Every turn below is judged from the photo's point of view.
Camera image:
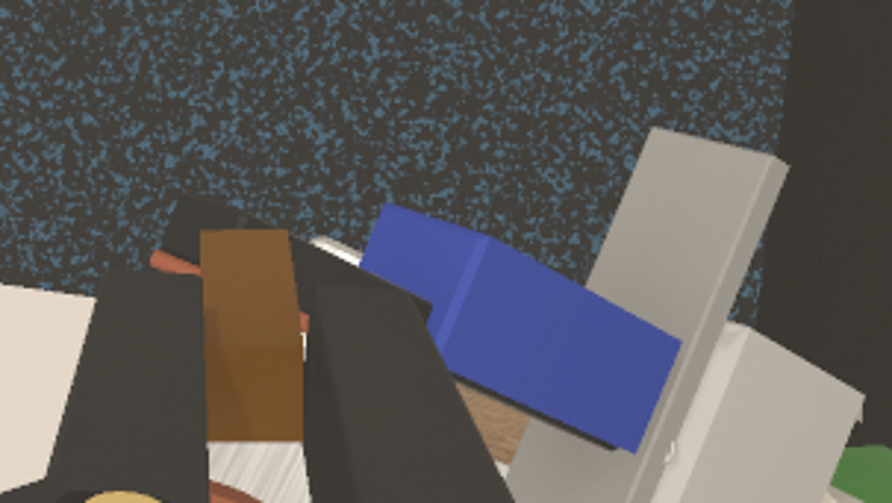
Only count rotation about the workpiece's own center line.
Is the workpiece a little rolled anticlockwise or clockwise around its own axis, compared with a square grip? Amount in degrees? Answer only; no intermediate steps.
anticlockwise, 5.7°
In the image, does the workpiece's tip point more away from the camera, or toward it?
away
